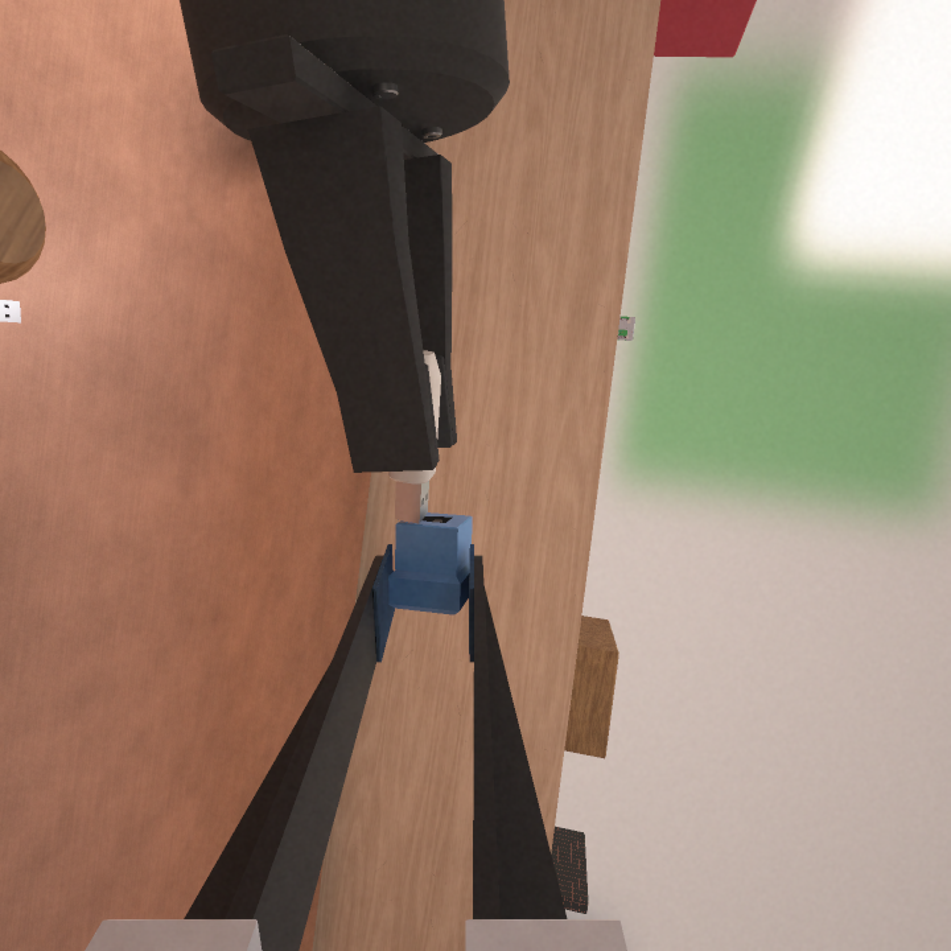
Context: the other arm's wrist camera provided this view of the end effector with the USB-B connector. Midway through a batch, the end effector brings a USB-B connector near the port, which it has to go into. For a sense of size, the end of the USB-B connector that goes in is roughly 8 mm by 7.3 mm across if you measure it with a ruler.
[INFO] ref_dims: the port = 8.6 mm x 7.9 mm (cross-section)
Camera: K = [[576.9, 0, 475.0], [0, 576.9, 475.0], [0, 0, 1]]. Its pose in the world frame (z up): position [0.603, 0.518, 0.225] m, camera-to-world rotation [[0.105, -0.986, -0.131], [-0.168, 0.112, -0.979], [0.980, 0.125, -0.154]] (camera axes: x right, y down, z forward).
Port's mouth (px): x=435, y=519
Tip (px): x=410, y=516
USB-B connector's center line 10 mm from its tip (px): x=412, y=482
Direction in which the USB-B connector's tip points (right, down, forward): [-0.08, 0.94, 0.34]
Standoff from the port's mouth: 1.4 mm
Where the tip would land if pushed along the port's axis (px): x=410, y=521

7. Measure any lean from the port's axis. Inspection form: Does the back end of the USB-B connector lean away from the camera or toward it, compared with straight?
The back end leans 13.0° toward the camera.

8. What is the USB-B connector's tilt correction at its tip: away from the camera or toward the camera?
The tip needs 13.0° toward the camera.

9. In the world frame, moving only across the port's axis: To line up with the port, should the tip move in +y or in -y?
-y

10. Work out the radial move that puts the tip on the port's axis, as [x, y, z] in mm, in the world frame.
[0.4, -6.1, 5.6]

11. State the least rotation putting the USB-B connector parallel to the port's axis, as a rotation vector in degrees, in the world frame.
[-1, 5, -12]

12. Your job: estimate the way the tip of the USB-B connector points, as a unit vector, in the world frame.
[-0.98, -0.21, -0.01]

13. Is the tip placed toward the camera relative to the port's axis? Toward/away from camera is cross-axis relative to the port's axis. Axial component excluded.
Yes

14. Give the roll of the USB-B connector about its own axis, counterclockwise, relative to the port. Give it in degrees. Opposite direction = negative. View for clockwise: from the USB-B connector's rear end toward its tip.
1.6

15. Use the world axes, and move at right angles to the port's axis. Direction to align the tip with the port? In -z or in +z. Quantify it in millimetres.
5.6 mm +z
